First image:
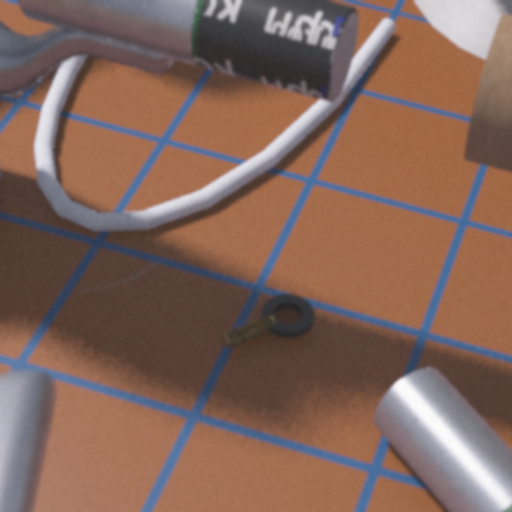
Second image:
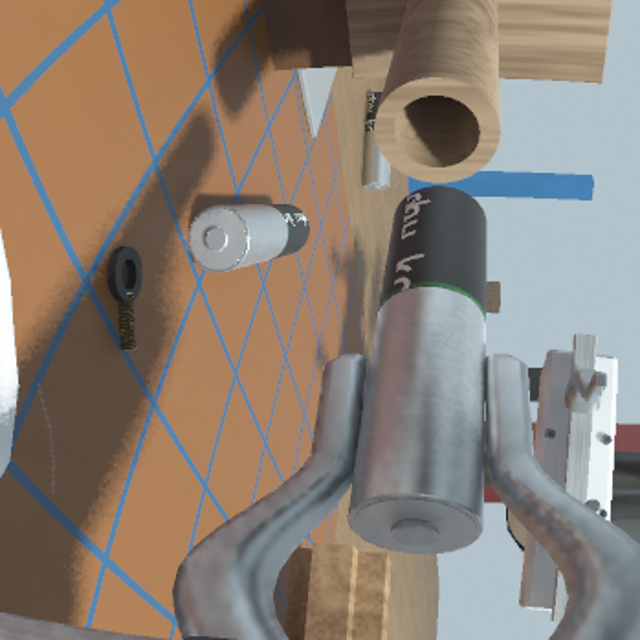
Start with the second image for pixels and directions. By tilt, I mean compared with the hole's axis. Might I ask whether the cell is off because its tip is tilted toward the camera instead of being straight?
No
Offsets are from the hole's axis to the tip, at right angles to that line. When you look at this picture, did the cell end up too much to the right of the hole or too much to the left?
right
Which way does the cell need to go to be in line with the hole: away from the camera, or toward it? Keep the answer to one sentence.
It needs to go toward the camera.
